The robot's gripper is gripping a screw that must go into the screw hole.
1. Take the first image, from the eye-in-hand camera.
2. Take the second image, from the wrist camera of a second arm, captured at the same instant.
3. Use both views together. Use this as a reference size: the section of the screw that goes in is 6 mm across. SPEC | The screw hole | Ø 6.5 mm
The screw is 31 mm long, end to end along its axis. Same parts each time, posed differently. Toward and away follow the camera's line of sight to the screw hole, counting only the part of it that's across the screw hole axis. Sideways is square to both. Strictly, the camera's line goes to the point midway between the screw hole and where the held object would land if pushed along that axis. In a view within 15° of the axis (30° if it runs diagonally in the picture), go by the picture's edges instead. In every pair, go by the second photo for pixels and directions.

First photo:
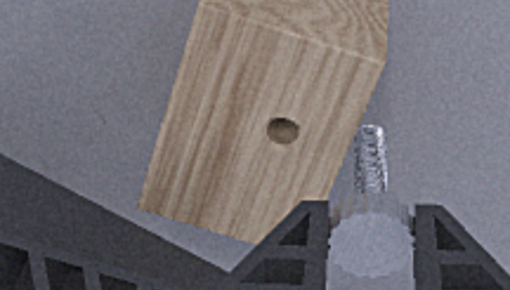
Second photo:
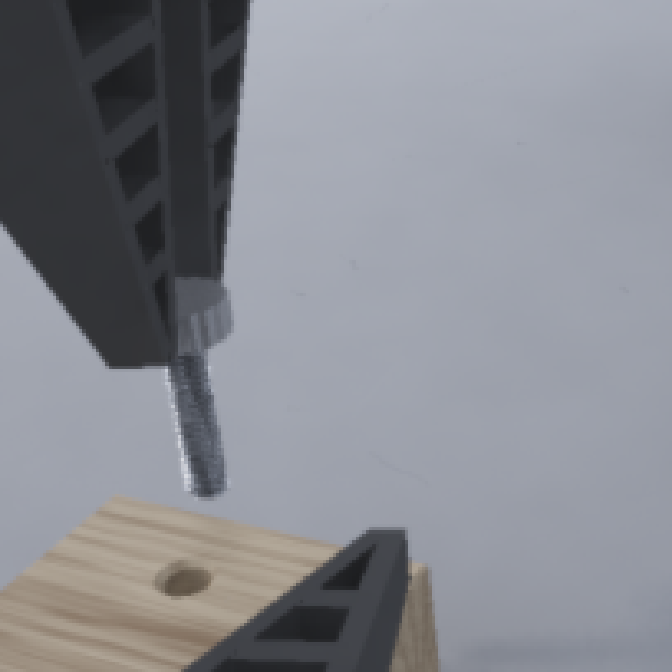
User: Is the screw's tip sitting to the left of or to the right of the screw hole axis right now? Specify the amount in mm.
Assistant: Right, 5 mm

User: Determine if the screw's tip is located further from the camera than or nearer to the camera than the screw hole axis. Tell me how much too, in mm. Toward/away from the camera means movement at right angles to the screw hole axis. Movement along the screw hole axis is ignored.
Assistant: Further, 17 mm

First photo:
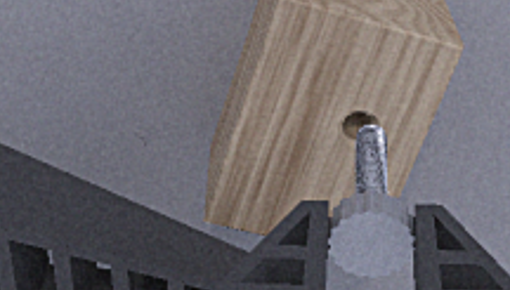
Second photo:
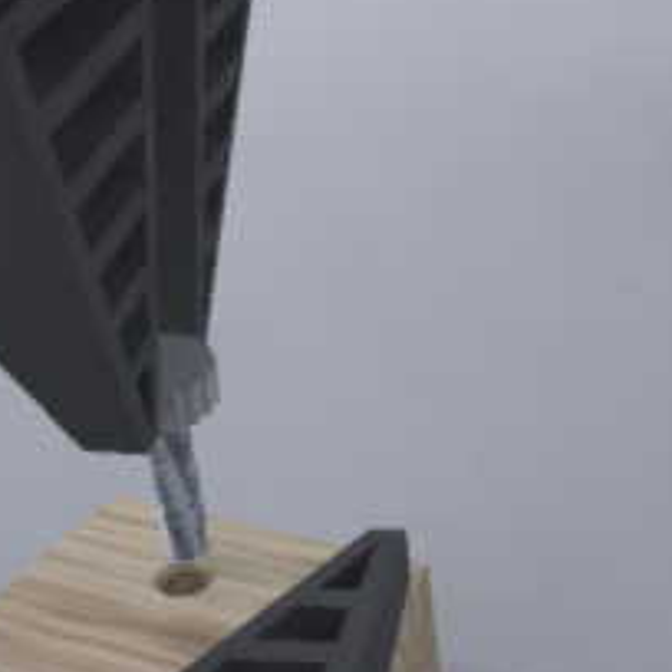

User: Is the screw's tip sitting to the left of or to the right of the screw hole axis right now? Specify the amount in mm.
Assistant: Right, 1 mm

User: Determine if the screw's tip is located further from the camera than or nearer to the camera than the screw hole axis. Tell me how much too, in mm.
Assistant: Further, 2 mm

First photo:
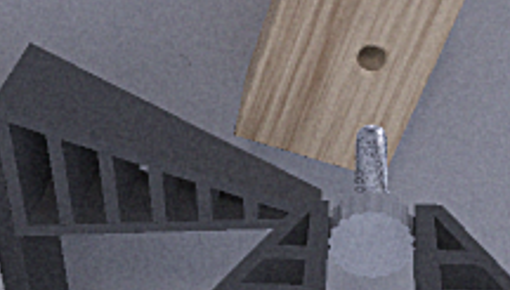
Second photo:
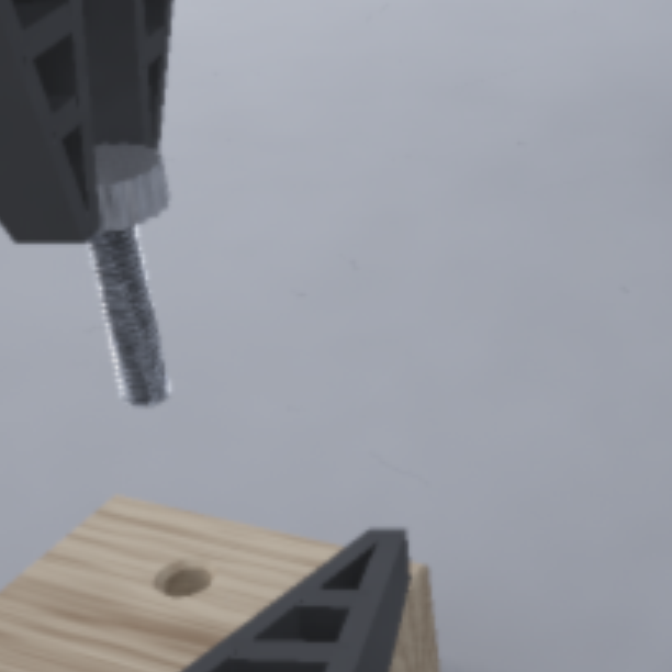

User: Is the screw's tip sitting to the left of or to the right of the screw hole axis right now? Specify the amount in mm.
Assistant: 0 mm

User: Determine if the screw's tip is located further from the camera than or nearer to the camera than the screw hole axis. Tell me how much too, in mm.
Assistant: 0 mm
